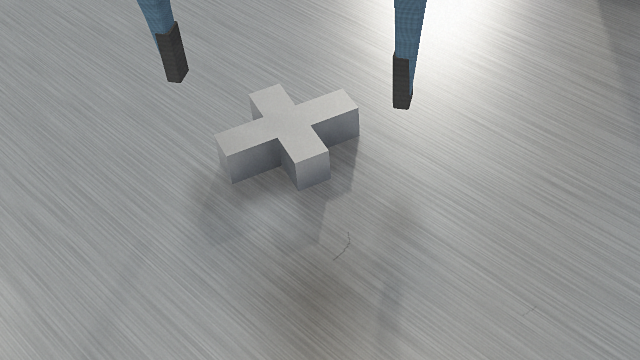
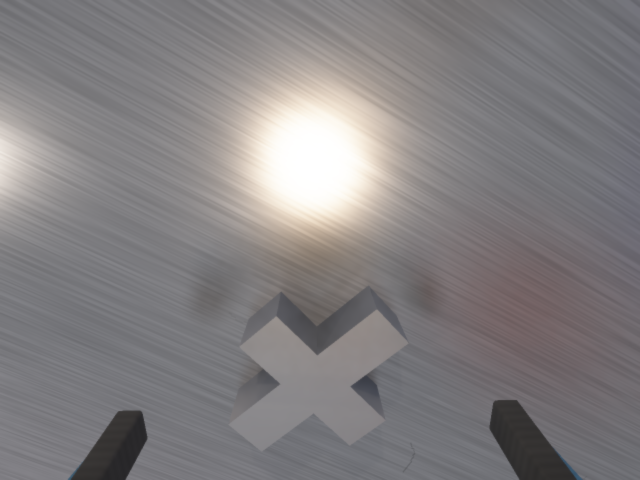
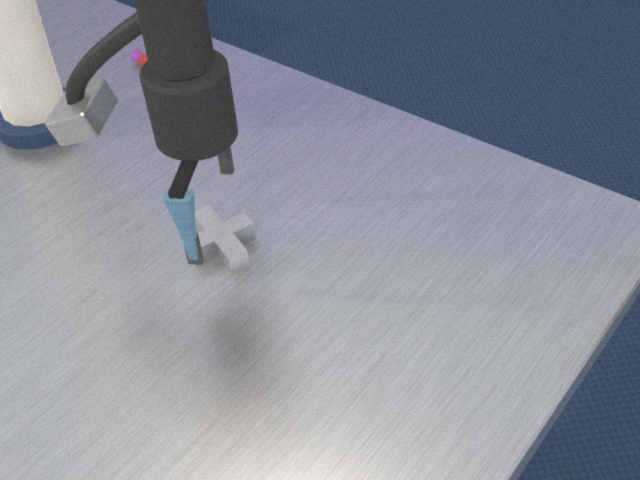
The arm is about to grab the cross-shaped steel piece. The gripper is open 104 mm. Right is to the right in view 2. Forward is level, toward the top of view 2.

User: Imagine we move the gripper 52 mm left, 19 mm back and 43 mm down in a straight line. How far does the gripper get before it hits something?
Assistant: About 42 mm
